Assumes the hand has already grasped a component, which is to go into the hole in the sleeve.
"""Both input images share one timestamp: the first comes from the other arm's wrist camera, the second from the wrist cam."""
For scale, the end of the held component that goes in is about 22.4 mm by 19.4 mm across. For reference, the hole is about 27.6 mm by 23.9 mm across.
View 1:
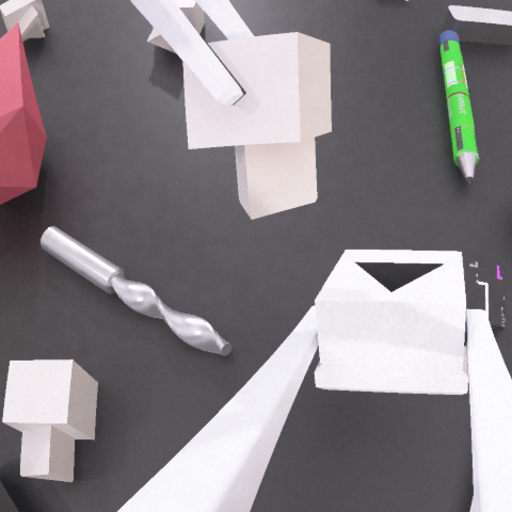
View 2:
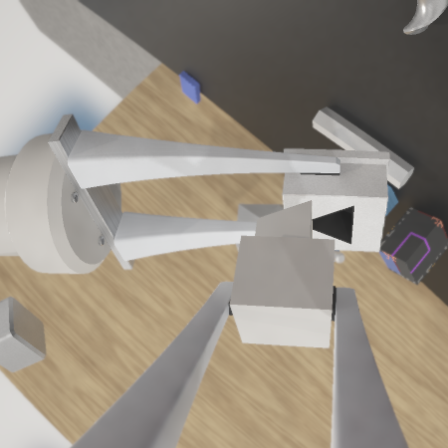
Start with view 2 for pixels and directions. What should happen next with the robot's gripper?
Move the component 15.7 mm to the right and 30.5 mm away from the viewer. Then slide it straight in.
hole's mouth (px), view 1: (397, 271)
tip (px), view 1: (269, 207)
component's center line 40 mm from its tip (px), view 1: (261, 51)
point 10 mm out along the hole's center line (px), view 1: (396, 237)
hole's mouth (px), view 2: (334, 225)
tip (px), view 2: (294, 219)
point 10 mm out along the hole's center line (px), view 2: (333, 244)
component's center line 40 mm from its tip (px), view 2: (283, 322)
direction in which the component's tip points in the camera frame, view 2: [0.07, -0.88, 0.47]
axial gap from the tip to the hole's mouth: 22.0 mm
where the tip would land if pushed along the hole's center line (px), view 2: (298, 173)
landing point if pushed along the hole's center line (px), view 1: (276, 287)
